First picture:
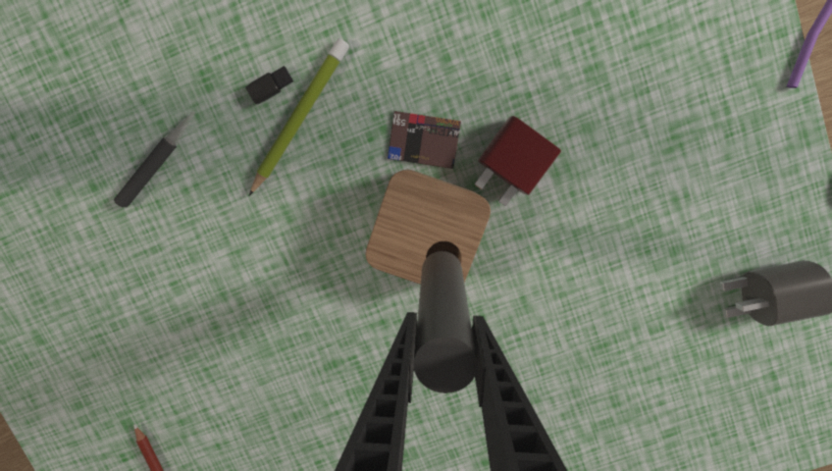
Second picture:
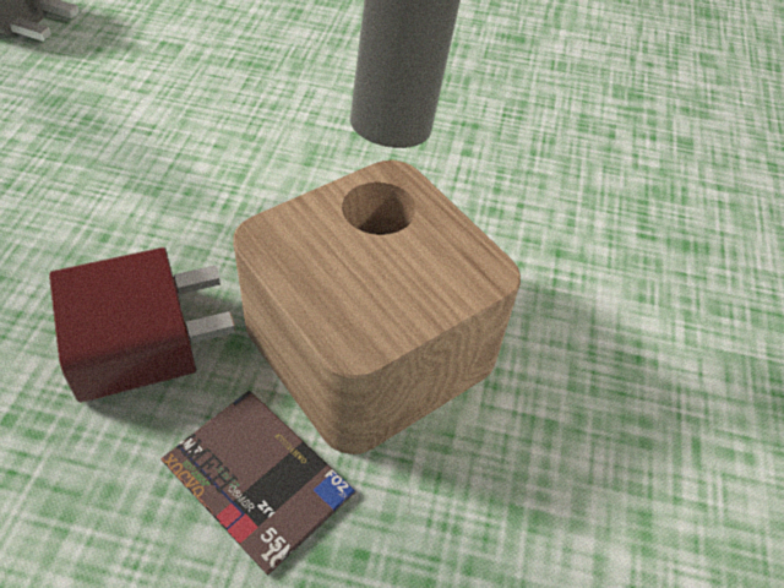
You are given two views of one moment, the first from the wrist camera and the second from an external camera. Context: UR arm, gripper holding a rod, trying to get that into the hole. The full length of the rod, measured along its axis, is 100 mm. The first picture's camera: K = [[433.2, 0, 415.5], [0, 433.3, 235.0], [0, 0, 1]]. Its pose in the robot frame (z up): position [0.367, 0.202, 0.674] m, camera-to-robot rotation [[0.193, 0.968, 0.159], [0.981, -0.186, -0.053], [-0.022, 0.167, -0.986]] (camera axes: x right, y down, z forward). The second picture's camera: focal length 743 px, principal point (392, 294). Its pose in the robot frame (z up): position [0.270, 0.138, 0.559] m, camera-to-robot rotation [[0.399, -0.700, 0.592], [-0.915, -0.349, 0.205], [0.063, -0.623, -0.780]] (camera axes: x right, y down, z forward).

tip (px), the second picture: (391, 123)
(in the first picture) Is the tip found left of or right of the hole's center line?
left
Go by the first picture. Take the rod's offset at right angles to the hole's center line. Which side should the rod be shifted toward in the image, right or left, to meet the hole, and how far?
Right, 3 mm
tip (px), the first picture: (441, 270)
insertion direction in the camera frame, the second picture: [-0.06, 0.62, 0.78]
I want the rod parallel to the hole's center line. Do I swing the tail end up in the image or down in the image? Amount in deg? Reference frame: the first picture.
7 degrees up
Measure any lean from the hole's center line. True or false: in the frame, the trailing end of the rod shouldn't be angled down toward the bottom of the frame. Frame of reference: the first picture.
True
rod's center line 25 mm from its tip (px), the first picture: (442, 287)
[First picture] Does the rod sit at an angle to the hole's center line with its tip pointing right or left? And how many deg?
1 degree right
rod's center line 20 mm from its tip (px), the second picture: (401, 60)
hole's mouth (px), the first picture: (443, 258)
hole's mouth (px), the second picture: (379, 207)
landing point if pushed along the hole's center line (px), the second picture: (384, 212)
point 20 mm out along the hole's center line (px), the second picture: (382, 161)
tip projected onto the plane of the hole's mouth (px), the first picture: (439, 257)
